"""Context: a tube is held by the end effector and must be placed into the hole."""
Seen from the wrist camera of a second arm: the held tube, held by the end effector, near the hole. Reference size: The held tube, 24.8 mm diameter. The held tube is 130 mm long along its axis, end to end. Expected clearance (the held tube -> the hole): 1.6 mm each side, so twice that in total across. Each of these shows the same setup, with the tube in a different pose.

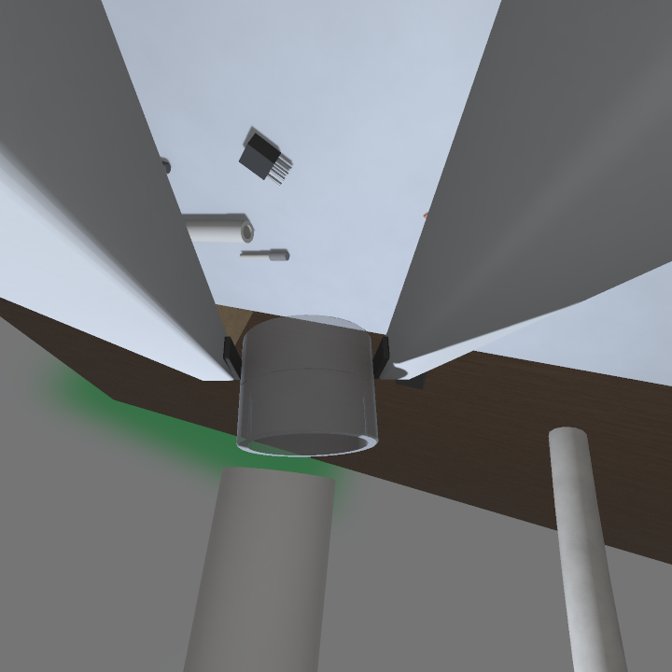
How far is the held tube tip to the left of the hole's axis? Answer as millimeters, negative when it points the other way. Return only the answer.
6.4
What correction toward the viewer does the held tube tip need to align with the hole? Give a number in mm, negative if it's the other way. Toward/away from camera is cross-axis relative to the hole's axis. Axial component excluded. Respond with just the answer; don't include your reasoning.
-2.4
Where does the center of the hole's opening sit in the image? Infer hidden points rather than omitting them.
(308, 445)

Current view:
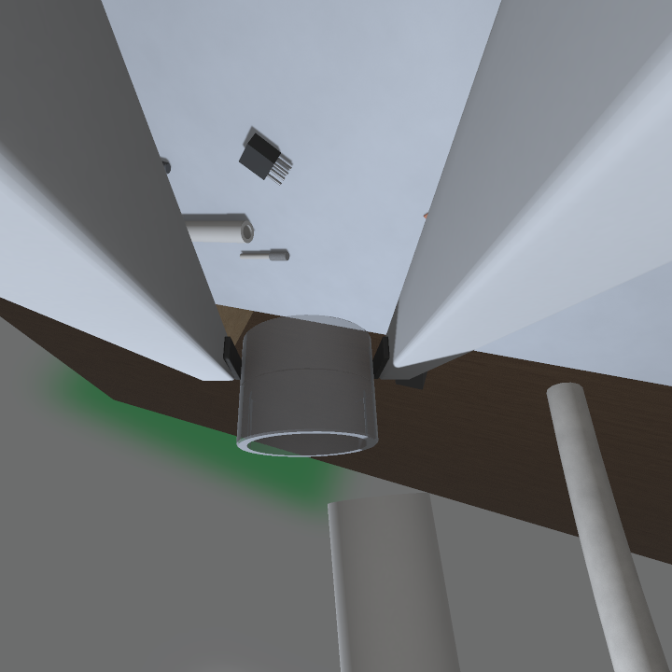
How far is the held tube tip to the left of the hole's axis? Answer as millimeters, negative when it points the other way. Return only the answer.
-16.2
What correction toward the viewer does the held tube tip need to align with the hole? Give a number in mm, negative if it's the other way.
10.0
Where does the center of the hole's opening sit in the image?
(308, 445)

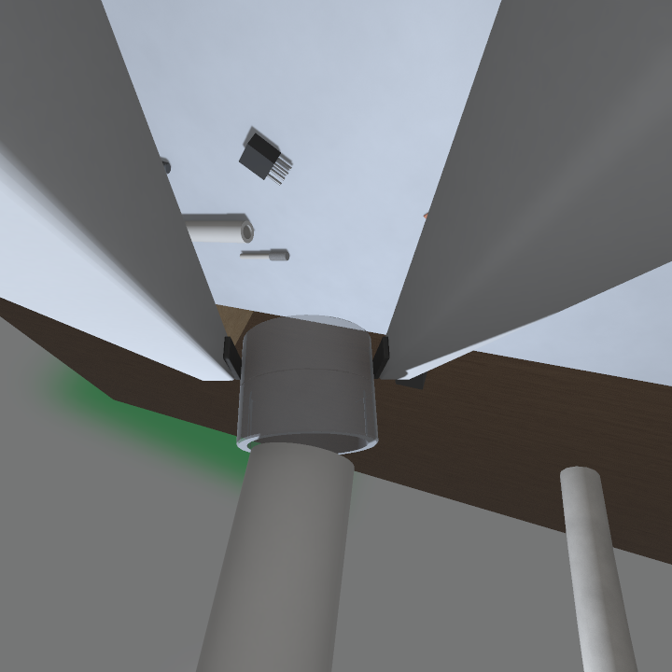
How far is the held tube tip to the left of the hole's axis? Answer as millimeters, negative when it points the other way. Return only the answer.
1.4
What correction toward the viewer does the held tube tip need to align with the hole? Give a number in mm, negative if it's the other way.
3.3
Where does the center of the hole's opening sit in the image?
(308, 445)

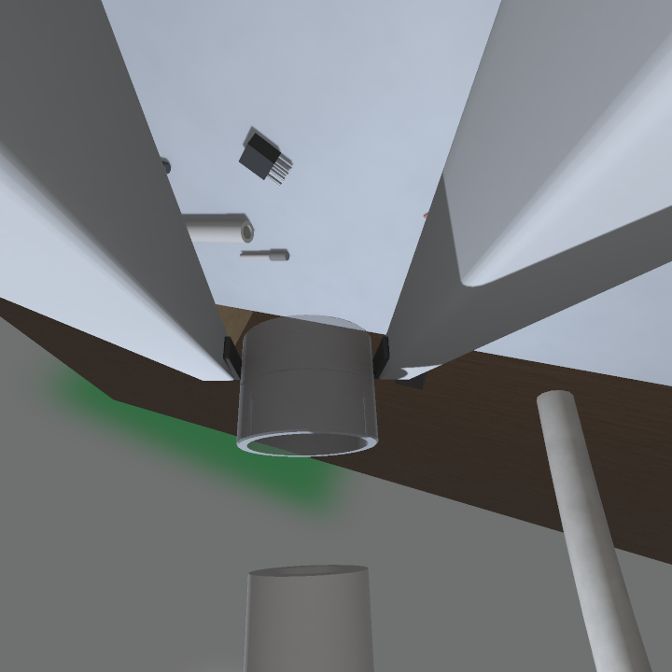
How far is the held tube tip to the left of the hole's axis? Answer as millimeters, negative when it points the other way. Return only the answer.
0.0
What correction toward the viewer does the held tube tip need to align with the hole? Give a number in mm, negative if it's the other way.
0.0
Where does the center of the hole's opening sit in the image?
(308, 445)

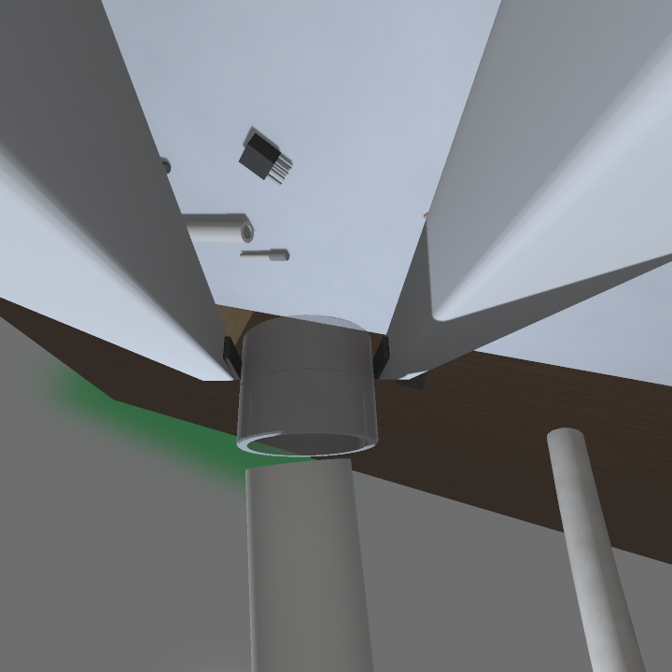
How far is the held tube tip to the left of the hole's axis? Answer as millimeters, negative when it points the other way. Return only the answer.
2.2
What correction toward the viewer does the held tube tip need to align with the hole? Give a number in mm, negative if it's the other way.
3.6
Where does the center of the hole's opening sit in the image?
(308, 445)

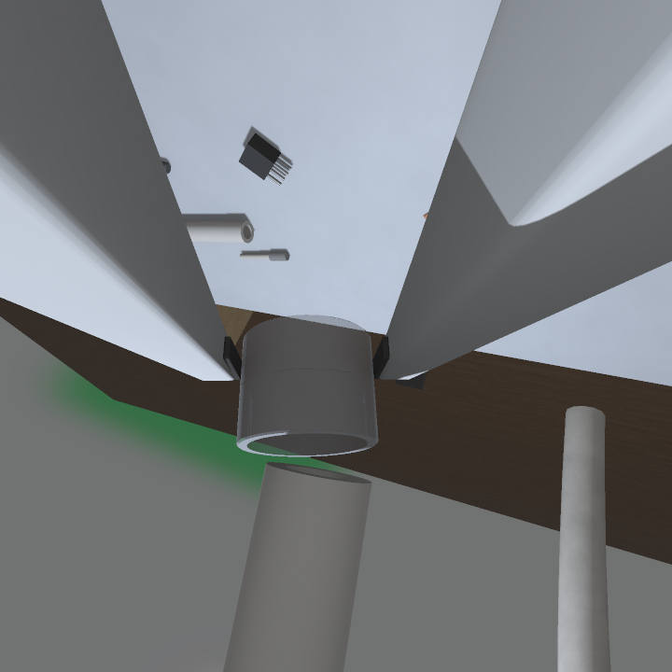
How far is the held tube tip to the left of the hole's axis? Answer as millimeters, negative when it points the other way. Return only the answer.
-2.4
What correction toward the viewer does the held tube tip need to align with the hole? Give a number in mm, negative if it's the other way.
1.6
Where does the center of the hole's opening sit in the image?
(308, 445)

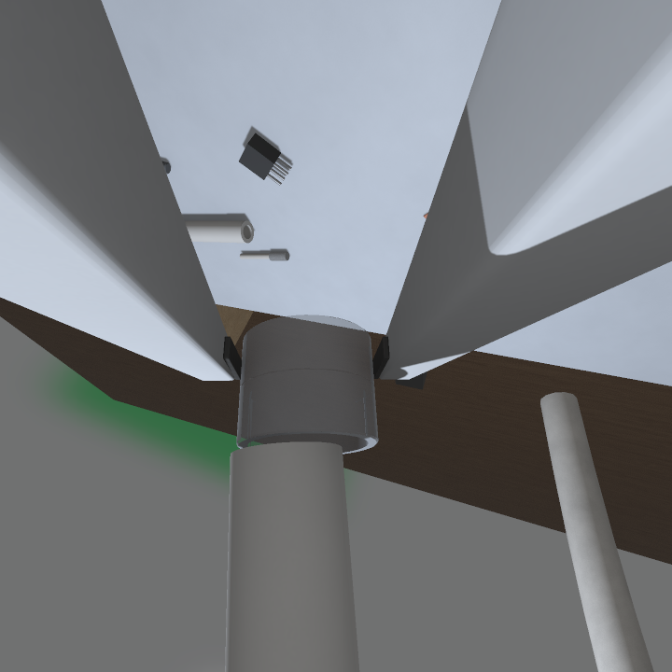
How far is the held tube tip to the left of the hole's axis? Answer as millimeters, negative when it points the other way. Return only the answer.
4.8
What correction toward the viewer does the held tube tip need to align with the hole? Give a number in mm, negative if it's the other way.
-2.7
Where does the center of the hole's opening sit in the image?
(308, 445)

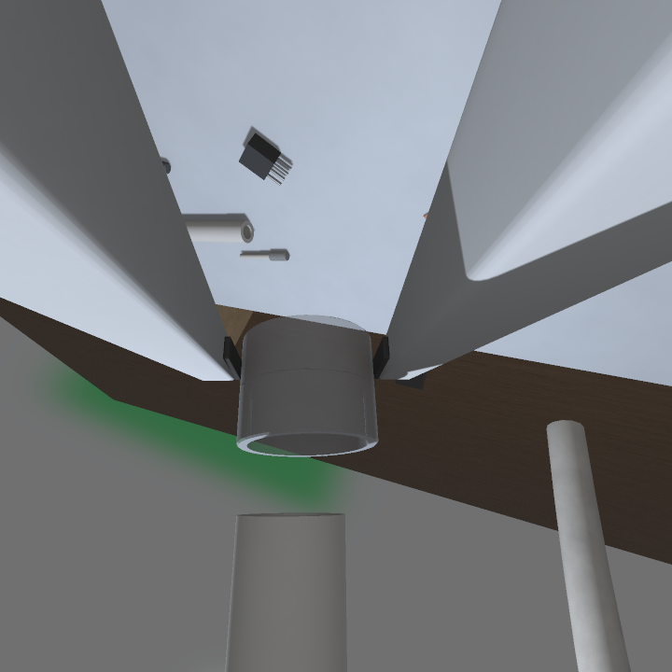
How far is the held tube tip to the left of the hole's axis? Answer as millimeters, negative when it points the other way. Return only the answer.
3.8
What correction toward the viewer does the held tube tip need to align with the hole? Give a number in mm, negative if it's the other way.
5.8
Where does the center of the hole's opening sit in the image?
(308, 445)
